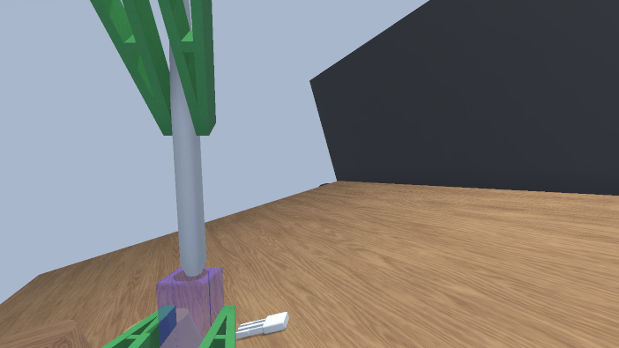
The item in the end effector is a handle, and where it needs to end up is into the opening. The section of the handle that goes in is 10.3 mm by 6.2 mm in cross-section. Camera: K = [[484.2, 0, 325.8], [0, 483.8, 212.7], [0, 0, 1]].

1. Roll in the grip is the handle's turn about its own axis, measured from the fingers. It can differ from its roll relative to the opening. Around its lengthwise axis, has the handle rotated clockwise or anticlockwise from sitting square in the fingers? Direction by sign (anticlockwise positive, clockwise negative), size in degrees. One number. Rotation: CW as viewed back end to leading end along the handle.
0.0
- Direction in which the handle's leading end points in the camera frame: [0.00, 0.98, 0.18]
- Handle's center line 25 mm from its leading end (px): [189, 193]
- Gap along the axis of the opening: 0.0030 m

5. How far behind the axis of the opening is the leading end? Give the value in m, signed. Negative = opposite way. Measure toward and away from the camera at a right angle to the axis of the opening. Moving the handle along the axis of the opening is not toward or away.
-0.0090

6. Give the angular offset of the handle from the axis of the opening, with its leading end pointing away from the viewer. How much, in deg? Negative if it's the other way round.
-0.1
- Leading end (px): [194, 273]
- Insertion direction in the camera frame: [0.00, 0.98, 0.18]
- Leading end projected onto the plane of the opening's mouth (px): [194, 282]
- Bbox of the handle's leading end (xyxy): [186, 270, 201, 276]
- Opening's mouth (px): [190, 274]
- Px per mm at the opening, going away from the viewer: 0.9
